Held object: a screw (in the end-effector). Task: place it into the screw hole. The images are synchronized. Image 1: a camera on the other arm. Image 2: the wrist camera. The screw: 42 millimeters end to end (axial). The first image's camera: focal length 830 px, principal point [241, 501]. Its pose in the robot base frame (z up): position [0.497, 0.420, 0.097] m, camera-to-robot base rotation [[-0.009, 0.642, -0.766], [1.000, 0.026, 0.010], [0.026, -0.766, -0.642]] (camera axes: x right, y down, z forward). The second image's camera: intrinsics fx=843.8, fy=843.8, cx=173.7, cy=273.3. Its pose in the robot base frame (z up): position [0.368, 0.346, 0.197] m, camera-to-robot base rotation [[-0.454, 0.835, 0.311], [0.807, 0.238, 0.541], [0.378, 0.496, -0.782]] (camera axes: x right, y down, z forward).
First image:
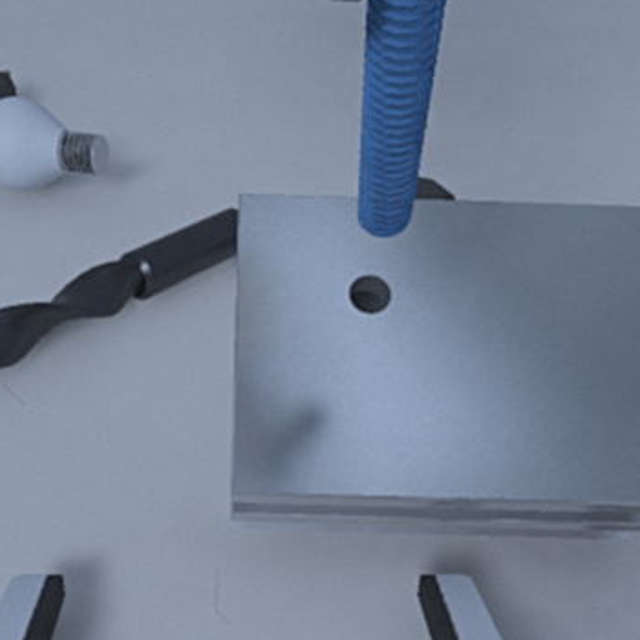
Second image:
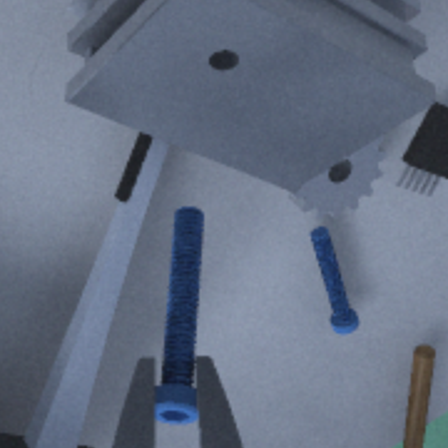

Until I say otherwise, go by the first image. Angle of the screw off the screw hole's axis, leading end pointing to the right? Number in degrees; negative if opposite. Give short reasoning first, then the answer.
Leading end at [384, 215]
20 mm back along its center line: [397, 82]
If it were straight, that would be at [427, 84]
The difference has a component of 29.1 px to the left
At about 11.79 px/mm, that's 29.1 / 11.79 = 2.5 mm
Its tail end leans asin(2.5 / 20) = 7° that way, so its leading end points to the right
Answer: 7
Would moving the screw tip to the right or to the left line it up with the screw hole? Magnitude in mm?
right, 1.6 mm
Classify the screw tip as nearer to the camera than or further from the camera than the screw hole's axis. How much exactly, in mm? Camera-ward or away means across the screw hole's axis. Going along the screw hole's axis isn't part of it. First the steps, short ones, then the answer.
The first image: leading end at [384, 215], screw hole at [370, 294]
The second image: leading end at [189, 214], screw hole at [223, 60]
Let g be the gap along the axis, d the offset away from the first image's camera, and s the offset to the right in the first image
s ≈ -1.6 mm
In the first image it looks 8.3 mm out along the axis: 0.47 g + 0.88 d + 0.01 s = 8.3
In the second image it looks 28.7 mm out along the axis: 0.77 g - 0.32 d + 0.55 s = 28.7
Solving: g = 34.7 mm, d = -9.1 mm
Answer: nearer, 9.1 mm
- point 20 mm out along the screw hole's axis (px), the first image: [396, 222]
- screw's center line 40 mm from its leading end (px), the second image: [175, 405]
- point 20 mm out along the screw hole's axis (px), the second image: [228, 139]
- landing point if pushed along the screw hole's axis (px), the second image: [184, 73]
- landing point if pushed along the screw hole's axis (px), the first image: [341, 343]
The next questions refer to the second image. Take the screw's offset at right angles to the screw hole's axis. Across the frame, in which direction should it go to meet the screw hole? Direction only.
right
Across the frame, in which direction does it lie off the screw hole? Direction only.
left
